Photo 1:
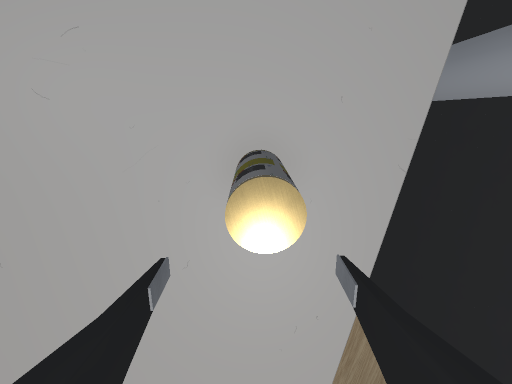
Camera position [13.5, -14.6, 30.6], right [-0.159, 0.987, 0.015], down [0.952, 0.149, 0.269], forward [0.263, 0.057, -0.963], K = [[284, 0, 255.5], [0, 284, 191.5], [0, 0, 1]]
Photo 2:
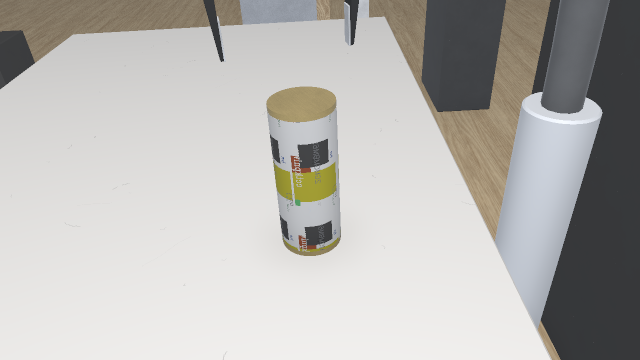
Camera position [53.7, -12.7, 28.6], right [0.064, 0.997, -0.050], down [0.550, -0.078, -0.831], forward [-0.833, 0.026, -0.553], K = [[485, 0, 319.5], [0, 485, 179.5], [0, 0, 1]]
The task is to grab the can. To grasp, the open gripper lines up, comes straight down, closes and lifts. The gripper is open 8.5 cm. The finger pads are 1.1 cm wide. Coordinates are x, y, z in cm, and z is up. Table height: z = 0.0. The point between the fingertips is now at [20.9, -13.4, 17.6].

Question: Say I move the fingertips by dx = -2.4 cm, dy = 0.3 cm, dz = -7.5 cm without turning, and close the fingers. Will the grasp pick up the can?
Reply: Yes

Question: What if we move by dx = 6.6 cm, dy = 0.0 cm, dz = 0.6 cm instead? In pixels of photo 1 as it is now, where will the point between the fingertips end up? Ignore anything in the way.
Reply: [234, 376]

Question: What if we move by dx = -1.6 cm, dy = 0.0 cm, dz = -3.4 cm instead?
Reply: [256, 213]

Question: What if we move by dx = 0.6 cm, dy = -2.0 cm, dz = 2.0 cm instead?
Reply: [206, 293]

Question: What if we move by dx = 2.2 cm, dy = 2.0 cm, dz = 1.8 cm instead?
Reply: [286, 331]

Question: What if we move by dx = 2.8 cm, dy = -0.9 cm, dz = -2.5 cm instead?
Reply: [230, 282]

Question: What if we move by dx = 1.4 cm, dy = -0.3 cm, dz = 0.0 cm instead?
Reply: [243, 288]
